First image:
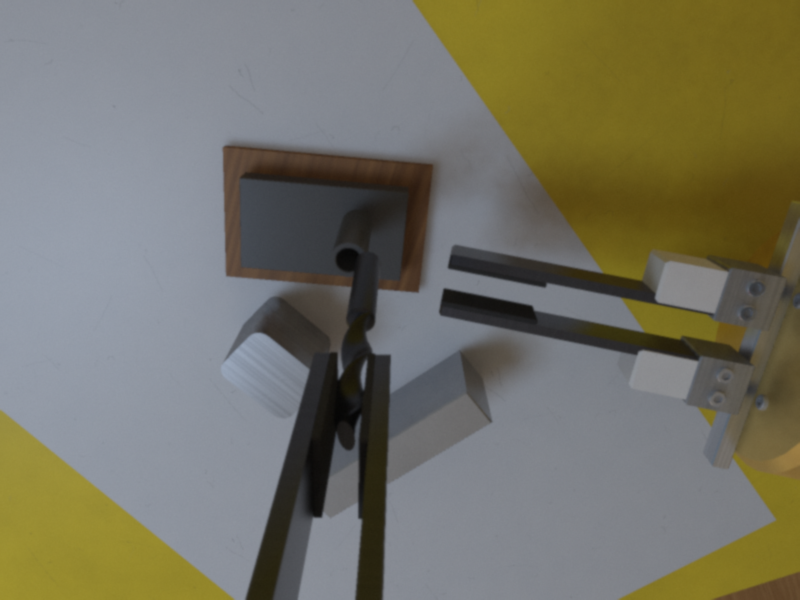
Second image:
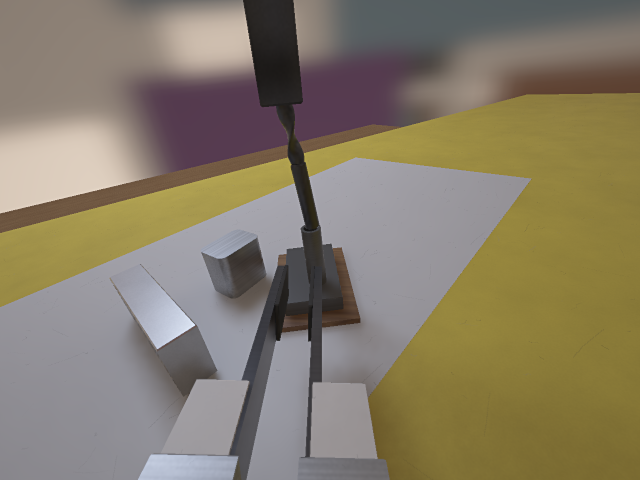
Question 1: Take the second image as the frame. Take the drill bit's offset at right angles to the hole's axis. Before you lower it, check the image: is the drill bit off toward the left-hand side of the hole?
No

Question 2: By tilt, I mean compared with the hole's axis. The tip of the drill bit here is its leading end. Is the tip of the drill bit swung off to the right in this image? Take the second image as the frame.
Yes.

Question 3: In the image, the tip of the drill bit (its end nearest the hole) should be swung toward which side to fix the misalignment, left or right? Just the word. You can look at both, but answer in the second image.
left

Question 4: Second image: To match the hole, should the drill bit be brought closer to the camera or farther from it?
Farther

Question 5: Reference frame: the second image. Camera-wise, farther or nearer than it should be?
Nearer

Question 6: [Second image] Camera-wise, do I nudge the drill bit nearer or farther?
farther
